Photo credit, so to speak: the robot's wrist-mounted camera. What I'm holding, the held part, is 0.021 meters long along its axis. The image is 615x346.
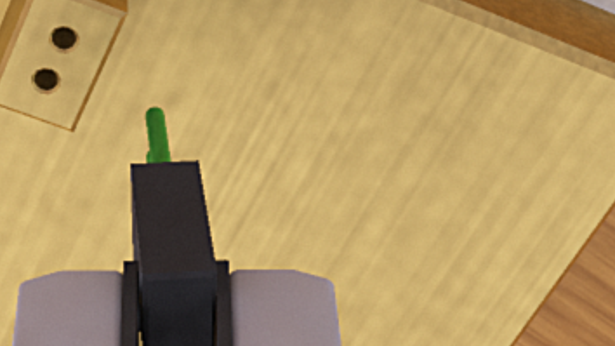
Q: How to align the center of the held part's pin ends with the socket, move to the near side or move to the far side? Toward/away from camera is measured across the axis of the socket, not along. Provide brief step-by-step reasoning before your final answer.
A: Tip at (155, 135), socket at (55, 60)
Gap along the axis ≈ 1.1 mm
Pushed straight in, it lands at (154, 127)
Its miss has a component of 66.4 px to the far side
Scale that way ≈ 12.39 px/mm
Offset = 66.4 / 12.39 = 5.4 mm
Final answer: near side

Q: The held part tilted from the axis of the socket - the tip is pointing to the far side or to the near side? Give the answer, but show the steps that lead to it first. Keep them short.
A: If it were straight, the held part would be seen about 31° from end-on
It's seen about 34° from end-on
Its back end leans 34 - 31 = 3° to the far side, so its tip points to the near side
Final answer: near side

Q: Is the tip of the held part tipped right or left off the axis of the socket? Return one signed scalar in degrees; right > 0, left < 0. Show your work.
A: Tip at (155, 135)
20 mm back along its center line: (179, 316)
If it were straight, that would be at (163, 305)
The difference has a component of 16.5 px right
At about 16.23 px/mm, that's 16.5 / 16.23 = 1.0 mm
Its back end leans asin(1.0 / 20) = 3° that way, so its tip points left
Final answer: -3

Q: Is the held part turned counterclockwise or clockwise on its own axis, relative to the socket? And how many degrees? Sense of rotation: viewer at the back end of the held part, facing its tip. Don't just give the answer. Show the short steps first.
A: Across its tip, its midline runs from (145, 136) to (164, 135)
Matched to the socket, that would run from (146, 133) to (163, 138)
So it's rolled about 24° counterclockwise
Final answer: counterclockwise, 24 degrees
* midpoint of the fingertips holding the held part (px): (176, 296)
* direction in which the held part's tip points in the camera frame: [-0.08, -0.65, 0.75]
